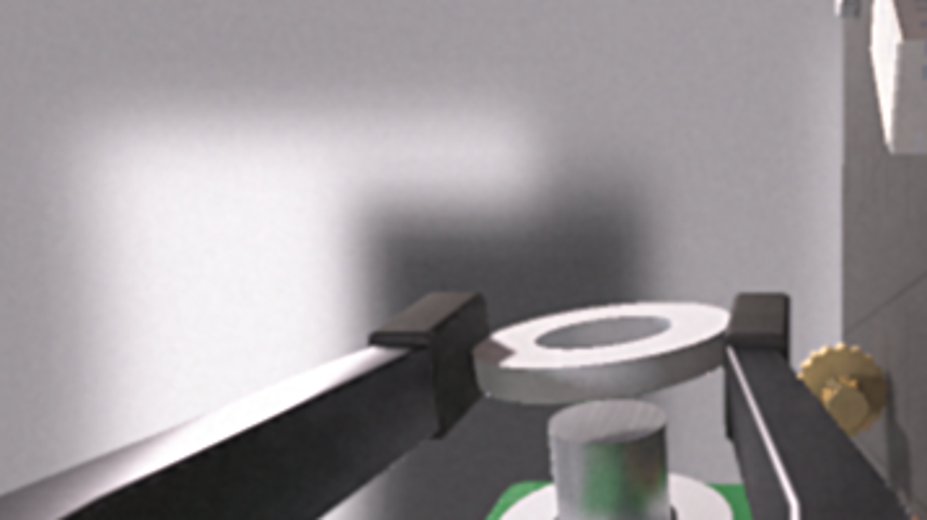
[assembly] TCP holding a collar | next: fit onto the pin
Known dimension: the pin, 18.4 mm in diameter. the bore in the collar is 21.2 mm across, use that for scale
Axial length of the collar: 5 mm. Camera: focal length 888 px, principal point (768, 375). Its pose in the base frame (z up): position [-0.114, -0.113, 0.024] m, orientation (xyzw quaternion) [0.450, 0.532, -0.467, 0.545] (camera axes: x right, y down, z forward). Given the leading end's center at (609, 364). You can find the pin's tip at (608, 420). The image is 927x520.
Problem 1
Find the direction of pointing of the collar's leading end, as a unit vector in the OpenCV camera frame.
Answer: [0.09, 0.96, 0.28]
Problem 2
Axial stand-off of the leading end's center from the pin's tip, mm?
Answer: 9.9 mm
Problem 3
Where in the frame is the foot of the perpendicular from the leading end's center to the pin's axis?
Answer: (603, 361)
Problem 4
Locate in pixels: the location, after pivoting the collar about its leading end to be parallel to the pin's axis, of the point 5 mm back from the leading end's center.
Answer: (607, 333)
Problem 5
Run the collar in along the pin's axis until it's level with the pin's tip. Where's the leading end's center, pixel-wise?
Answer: (613, 423)
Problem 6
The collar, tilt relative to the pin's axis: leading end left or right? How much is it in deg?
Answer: 4.3 degrees right
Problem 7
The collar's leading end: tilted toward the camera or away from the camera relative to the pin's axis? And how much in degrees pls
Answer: 4.5 degrees toward
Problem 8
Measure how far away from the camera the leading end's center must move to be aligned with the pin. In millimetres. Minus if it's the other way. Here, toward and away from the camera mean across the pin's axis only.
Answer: 1.4
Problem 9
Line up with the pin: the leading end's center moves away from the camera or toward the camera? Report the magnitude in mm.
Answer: 1.4 mm away
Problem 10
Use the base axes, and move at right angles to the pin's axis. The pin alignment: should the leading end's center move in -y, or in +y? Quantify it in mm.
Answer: 1.2 mm -y
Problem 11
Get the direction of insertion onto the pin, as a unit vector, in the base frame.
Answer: [0.98, -0.19, 0.00]
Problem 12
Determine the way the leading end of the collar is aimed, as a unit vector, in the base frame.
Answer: [0.99, -0.13, -0.09]
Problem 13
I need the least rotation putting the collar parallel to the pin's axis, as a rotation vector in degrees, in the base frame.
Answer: [-1, -5, -3]
